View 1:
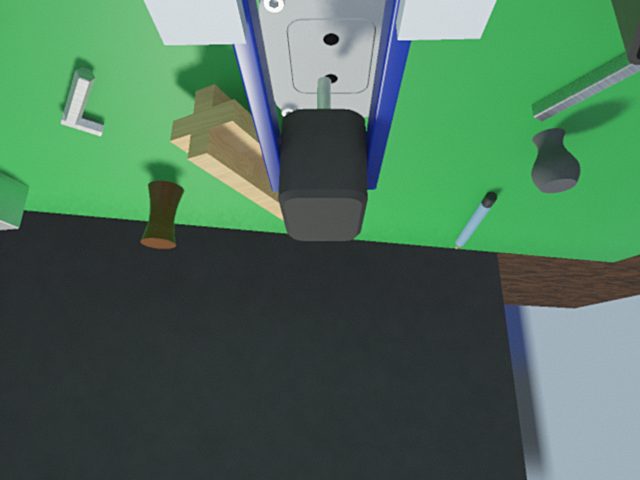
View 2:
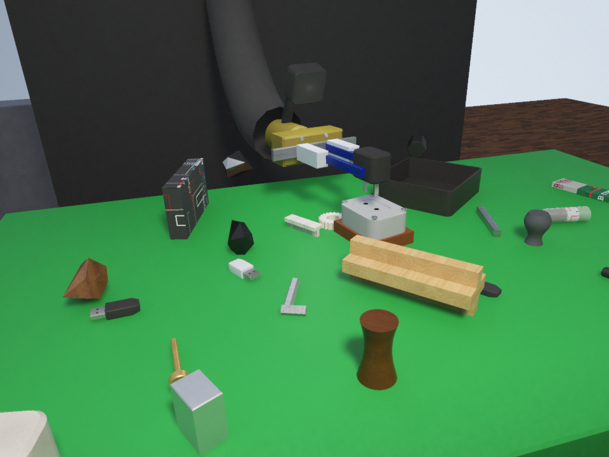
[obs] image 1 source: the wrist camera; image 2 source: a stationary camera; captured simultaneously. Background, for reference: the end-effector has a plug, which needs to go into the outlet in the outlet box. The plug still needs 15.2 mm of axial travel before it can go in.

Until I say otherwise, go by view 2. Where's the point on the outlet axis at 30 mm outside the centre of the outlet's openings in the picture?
x=371, y=179
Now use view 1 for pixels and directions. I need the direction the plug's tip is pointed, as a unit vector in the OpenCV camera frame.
[0.01, -0.94, 0.33]
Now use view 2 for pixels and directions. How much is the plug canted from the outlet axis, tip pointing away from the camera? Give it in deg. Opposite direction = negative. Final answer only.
0
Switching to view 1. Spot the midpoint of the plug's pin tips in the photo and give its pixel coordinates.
x=324, y=99
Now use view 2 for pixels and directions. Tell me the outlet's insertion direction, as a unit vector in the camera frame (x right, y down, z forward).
[0.03, 0.91, 0.41]
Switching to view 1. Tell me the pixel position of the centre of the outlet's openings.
x=330, y=60
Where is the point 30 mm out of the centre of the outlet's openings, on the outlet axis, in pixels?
x=330, y=133
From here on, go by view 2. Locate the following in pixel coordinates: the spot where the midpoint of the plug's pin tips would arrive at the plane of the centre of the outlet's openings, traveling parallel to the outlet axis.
x=370, y=207
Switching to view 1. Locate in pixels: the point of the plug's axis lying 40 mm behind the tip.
x=323, y=204
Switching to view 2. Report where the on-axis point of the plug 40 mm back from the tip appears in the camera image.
x=371, y=156
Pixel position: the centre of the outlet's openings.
x=371, y=206
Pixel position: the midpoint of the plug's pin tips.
x=370, y=193
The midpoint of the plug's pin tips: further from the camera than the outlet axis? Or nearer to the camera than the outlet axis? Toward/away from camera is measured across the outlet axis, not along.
Nearer
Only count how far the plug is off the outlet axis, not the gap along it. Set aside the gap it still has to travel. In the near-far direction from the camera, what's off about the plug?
It's too near the camera.
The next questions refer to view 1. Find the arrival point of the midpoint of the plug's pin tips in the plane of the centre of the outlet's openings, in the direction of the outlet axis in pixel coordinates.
x=324, y=63
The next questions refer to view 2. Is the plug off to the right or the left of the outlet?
It's off to the left.
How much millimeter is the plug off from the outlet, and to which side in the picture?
1 mm to the left
